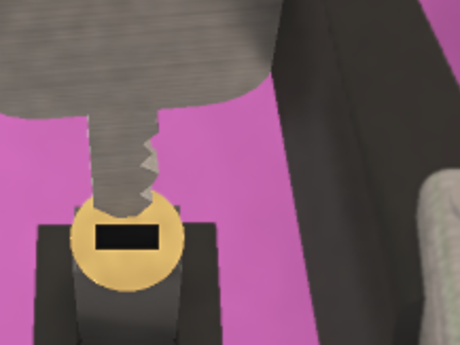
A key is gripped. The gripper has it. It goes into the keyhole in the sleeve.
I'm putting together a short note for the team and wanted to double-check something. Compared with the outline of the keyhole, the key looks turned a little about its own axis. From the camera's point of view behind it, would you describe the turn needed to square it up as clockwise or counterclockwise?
Clockwise
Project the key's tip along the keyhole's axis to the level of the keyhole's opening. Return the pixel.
(126, 250)
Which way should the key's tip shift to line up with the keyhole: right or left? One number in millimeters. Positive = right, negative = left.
0
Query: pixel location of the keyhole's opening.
(127, 237)
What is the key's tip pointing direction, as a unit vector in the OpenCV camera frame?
[-0.02, 0.54, 0.84]
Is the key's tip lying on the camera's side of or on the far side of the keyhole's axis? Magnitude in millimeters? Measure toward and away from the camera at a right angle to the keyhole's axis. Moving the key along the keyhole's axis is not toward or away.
camera's side, 2 mm
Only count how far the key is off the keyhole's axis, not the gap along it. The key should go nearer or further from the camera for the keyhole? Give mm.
Further, 2 mm.
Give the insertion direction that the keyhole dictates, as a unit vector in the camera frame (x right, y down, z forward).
[-0.02, 0.51, 0.86]
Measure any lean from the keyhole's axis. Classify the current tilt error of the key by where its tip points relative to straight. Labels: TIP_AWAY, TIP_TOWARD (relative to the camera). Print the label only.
TIP_TOWARD
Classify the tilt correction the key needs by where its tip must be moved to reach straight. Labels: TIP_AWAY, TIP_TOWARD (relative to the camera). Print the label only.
TIP_AWAY
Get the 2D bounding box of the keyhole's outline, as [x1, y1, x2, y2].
[95, 224, 159, 250]
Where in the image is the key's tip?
(125, 205)
